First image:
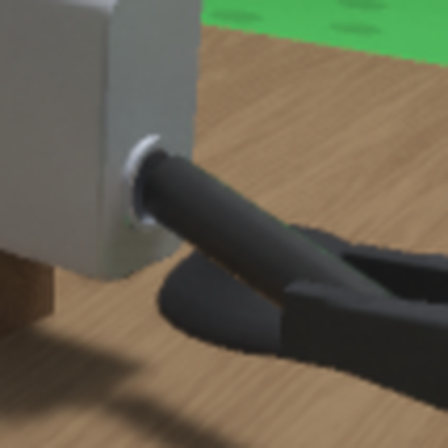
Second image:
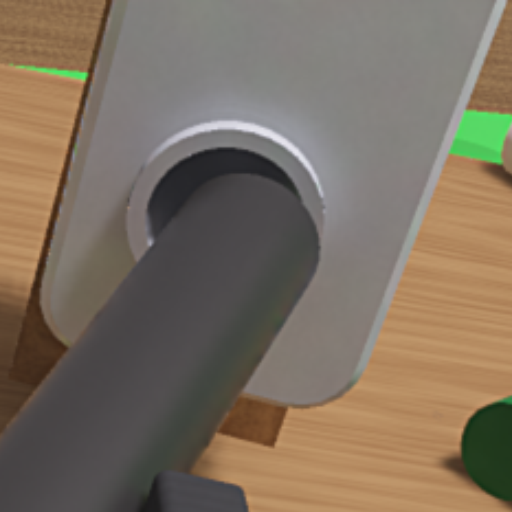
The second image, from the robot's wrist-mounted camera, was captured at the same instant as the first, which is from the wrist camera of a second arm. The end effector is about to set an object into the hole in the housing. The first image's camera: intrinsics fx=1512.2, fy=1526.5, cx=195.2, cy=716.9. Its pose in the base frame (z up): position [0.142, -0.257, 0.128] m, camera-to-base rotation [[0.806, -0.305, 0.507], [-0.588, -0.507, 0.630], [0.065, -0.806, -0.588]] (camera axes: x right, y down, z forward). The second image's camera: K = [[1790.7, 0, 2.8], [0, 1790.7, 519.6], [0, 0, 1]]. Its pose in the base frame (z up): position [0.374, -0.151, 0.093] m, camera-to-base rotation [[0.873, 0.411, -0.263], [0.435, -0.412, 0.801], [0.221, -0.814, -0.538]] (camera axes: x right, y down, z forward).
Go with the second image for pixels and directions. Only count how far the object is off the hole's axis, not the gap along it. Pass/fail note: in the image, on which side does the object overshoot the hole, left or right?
Right

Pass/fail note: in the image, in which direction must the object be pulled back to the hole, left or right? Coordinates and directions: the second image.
Left

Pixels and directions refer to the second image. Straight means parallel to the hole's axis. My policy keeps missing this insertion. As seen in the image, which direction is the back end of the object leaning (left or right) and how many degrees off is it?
Left, 17 degrees

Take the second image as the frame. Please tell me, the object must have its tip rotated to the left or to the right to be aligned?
To the left.

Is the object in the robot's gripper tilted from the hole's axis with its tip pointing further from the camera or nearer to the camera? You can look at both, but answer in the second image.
nearer

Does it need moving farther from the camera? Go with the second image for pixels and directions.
No.

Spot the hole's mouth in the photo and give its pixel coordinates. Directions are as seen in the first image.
(153, 186)

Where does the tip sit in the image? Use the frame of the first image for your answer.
(169, 188)

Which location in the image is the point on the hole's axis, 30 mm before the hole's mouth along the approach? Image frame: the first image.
(270, 220)

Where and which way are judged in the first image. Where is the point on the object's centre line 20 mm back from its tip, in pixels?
(227, 228)

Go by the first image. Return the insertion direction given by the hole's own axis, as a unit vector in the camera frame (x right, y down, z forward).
[-0.82, -0.38, 0.42]

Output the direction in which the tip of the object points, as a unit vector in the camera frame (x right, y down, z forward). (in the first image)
[-0.62, -0.59, 0.51]

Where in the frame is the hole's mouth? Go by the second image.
(224, 223)

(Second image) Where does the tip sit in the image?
(247, 242)

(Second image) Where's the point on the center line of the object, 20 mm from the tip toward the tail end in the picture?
(179, 338)

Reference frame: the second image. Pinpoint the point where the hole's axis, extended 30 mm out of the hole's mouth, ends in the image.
(219, 360)

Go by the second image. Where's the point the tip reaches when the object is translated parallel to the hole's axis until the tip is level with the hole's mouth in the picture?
(248, 233)

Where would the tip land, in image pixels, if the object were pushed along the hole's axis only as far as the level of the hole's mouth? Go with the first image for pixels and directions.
(160, 185)
